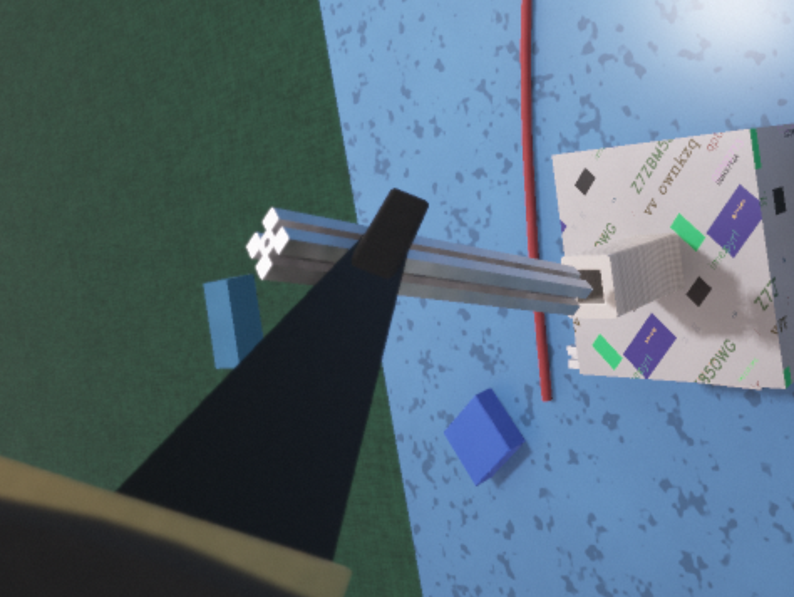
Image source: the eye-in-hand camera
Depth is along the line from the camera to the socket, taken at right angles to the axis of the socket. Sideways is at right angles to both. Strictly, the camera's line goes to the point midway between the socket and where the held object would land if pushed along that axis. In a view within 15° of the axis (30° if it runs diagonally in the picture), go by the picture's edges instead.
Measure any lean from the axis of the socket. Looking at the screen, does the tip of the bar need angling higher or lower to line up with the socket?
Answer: Higher
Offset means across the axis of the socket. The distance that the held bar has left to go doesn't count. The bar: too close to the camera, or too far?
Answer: Too close
